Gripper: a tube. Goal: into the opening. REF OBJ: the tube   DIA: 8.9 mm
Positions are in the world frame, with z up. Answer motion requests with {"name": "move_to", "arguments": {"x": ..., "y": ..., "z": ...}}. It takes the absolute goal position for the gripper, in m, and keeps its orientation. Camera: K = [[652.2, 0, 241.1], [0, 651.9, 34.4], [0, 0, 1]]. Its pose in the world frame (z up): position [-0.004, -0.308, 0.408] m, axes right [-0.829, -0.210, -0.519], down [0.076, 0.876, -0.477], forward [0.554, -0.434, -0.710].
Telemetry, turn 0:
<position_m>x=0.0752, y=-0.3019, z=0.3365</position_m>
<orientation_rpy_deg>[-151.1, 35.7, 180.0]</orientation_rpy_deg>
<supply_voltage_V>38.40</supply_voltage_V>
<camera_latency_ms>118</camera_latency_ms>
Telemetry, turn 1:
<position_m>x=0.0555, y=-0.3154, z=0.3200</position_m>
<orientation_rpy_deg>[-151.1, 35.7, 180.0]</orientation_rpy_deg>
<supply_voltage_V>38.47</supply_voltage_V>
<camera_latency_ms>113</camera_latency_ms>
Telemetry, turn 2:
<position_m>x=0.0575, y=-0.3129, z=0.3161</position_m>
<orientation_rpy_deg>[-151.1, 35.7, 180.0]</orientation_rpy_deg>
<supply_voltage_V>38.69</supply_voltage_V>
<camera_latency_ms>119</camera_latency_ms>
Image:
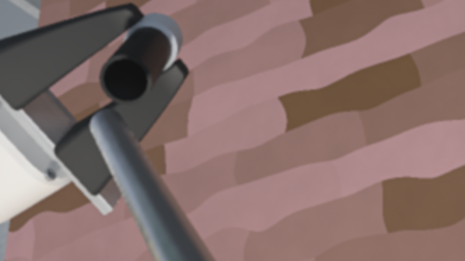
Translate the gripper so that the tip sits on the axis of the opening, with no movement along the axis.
{"name": "move_to", "arguments": {"x": 0.0593, "y": -0.3138, "z": 0.3185}}
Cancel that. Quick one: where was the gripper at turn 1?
x=0.0555, y=-0.3154, z=0.3200
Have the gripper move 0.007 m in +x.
{"name": "move_to", "arguments": {"x": 0.0645, "y": -0.3129, "z": 0.3161}}
